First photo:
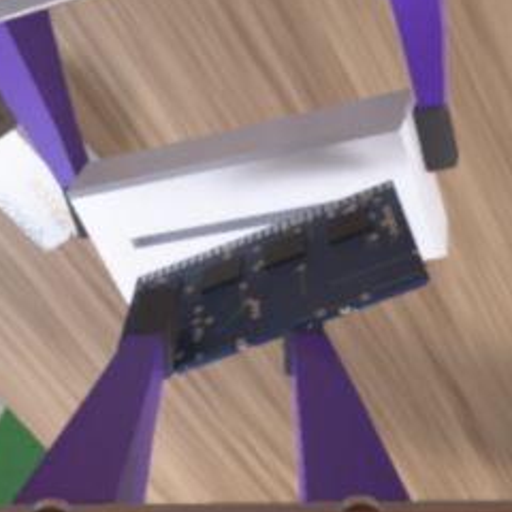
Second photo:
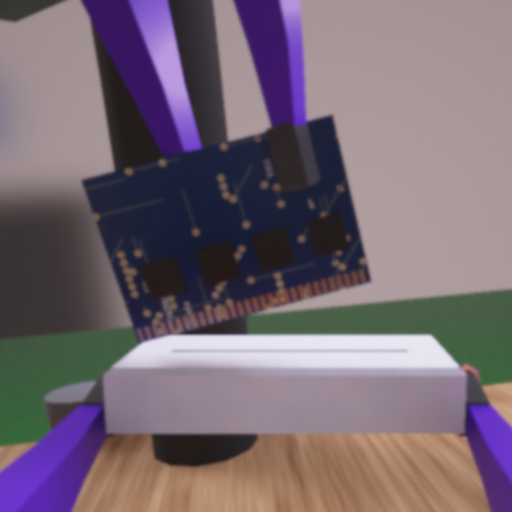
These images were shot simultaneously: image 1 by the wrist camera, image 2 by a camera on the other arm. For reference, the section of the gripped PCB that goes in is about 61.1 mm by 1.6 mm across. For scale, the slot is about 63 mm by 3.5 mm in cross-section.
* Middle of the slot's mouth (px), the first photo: (245, 223)
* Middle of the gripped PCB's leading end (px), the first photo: (262, 231)
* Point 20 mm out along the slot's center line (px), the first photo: (225, 276)
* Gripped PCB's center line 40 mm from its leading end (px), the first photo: (262, 334)
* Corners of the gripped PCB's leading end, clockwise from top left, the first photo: (141, 274), (387, 180), (390, 186), (144, 280)
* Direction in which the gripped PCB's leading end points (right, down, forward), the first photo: [0.01, -0.40, 0.91]
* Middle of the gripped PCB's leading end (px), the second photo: (256, 312)
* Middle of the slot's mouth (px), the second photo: (289, 351)
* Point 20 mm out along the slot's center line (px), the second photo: (288, 276)
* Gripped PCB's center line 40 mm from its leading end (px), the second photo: (210, 155)
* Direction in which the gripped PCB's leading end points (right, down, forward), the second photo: [0.24, 0.94, 0.26]
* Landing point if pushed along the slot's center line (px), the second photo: (256, 354)
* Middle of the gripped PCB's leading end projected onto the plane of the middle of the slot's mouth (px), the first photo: (271, 203)

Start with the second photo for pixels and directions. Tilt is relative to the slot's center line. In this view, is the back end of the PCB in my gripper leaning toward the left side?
Yes

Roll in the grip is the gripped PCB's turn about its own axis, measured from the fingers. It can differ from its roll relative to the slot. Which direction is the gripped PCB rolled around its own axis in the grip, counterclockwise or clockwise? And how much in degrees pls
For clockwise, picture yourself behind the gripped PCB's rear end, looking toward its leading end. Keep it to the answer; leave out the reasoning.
Counterclockwise, 22°

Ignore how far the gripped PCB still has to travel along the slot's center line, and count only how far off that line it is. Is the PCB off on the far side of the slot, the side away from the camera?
No

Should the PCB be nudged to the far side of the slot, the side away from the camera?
Yes

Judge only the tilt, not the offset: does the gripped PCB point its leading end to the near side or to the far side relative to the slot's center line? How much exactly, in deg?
Far side, 5°

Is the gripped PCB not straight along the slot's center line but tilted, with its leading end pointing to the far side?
Yes

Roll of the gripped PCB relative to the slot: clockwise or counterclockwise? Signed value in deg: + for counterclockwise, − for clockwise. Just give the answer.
4

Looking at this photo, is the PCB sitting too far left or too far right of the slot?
It's sitting too far left.

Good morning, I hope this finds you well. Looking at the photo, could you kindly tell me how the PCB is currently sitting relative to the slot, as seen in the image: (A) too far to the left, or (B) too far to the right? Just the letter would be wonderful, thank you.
A

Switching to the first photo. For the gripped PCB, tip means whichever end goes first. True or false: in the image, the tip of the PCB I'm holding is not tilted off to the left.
False

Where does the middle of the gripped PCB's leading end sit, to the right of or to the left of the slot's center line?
Right

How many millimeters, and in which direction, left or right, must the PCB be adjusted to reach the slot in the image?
4.4 mm, left
